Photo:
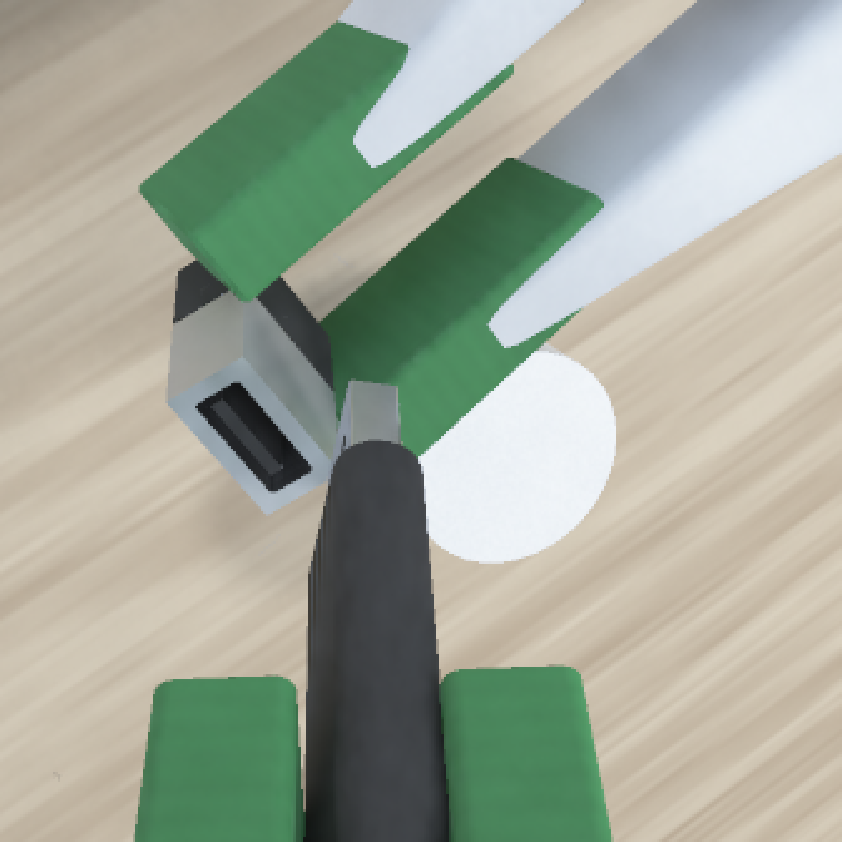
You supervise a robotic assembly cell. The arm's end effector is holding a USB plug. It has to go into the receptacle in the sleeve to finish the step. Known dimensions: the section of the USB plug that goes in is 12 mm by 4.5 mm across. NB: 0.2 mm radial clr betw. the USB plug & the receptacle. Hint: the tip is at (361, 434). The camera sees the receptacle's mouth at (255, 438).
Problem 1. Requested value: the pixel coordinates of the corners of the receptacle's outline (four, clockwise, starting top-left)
(193, 406), (237, 379), (314, 469), (271, 494)
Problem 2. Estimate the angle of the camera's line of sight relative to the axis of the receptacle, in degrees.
36°
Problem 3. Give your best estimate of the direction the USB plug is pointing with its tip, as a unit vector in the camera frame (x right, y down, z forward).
[-0.03, -0.47, 0.88]
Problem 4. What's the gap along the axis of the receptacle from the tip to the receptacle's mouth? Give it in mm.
0 mm
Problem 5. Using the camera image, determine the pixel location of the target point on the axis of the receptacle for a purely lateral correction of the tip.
(255, 441)
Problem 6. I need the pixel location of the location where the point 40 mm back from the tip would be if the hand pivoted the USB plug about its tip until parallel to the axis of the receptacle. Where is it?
(399, 786)
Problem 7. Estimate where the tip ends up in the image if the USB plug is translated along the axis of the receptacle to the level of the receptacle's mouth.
(361, 431)
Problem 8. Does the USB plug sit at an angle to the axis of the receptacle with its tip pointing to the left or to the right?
right
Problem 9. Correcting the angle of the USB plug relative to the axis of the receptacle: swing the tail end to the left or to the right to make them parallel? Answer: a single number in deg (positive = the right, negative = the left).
3
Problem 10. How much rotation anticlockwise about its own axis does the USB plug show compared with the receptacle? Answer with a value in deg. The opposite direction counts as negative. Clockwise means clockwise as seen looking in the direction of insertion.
-44
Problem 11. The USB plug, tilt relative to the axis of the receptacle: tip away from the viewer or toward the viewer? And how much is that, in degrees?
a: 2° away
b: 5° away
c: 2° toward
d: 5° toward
c
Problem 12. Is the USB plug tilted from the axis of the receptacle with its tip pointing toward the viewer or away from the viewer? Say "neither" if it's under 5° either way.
neither
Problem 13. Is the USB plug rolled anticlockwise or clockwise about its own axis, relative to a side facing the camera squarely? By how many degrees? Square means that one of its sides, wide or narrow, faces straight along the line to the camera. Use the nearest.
clockwise, 12°
